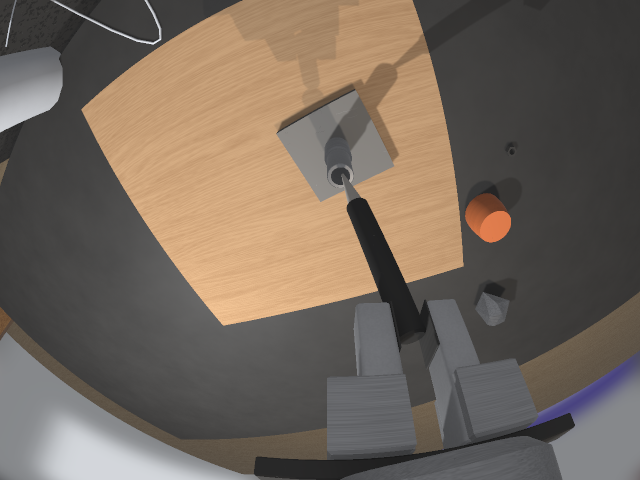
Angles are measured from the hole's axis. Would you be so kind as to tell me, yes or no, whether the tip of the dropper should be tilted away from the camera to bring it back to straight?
Yes
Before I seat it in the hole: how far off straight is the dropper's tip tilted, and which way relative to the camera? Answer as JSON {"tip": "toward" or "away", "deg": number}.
{"tip": "toward", "deg": 13.7}
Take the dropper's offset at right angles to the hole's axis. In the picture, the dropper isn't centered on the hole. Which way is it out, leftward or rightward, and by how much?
Rightward, 1.4 mm
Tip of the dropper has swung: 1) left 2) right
1
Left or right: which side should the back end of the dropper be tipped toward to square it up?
Left
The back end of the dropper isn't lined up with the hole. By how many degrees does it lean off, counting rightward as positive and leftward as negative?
+10.1°
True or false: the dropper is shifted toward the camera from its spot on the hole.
True
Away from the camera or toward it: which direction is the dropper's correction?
Away from the camera.
